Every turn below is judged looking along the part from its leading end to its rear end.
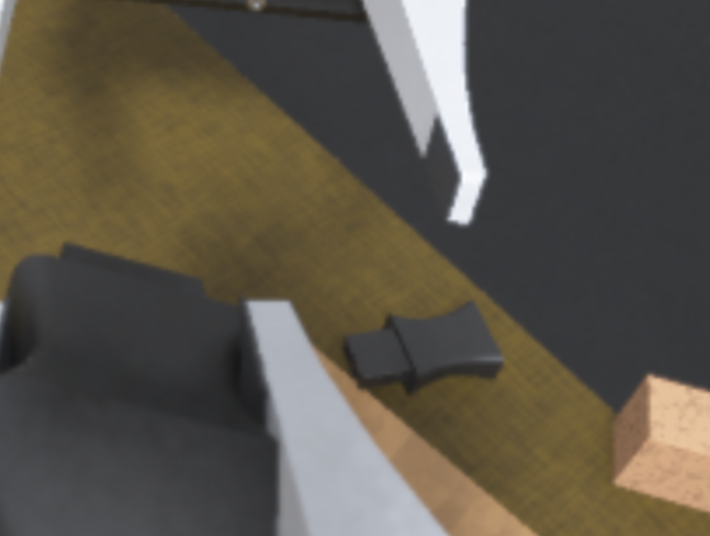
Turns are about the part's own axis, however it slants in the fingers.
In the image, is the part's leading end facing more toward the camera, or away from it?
Away
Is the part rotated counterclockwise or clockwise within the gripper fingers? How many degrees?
Counterclockwise, 16°
